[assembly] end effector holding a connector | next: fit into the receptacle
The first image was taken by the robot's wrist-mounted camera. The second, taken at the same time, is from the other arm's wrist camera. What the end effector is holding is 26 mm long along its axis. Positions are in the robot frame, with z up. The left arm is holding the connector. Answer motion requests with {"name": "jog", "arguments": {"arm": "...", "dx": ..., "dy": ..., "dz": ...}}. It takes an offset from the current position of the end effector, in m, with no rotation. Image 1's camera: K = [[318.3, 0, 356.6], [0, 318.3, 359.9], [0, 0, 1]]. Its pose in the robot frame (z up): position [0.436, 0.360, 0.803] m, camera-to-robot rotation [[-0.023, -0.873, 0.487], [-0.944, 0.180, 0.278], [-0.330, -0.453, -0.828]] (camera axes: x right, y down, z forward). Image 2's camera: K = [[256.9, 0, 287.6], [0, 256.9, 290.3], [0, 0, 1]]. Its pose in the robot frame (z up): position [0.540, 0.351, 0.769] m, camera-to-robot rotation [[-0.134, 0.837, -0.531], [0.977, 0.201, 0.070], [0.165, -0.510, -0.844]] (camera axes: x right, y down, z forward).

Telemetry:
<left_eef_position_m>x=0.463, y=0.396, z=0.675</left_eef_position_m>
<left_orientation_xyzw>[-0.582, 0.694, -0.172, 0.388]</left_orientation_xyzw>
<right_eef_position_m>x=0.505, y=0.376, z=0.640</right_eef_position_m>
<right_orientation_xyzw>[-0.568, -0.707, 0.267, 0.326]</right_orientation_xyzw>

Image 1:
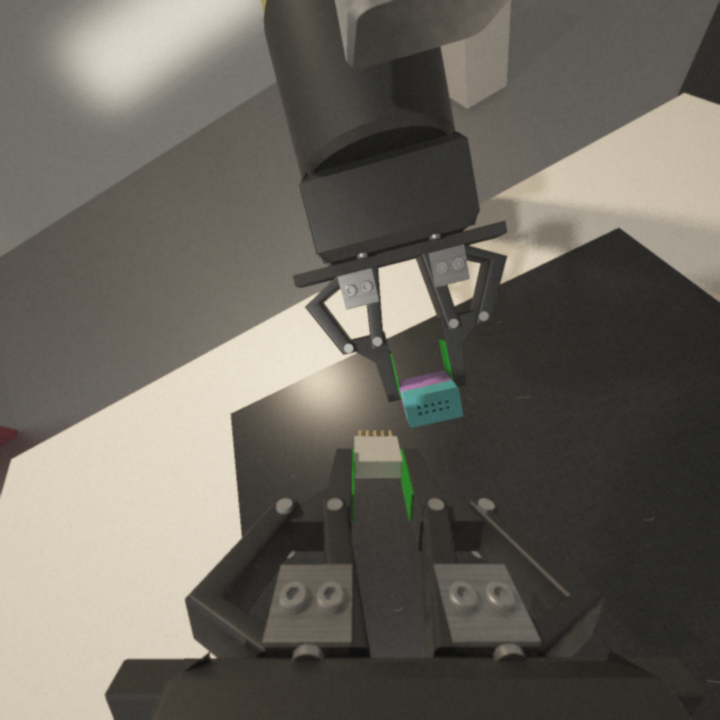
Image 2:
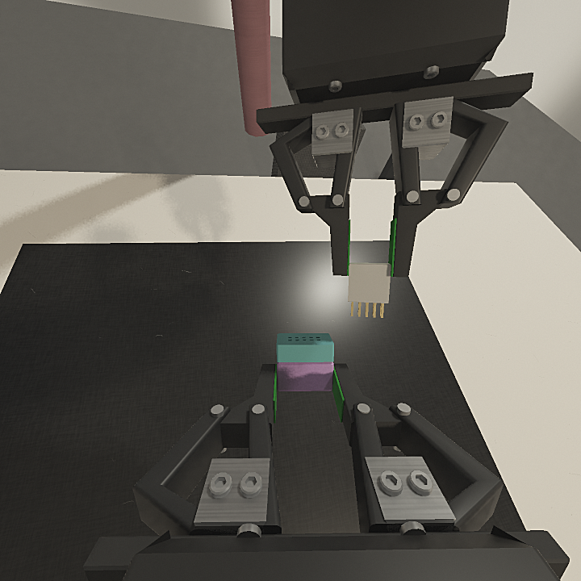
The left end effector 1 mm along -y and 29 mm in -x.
{"name": "jog", "arguments": {"arm": "left", "dx": -0.029, "dy": -0.001, "dz": 0.000}}
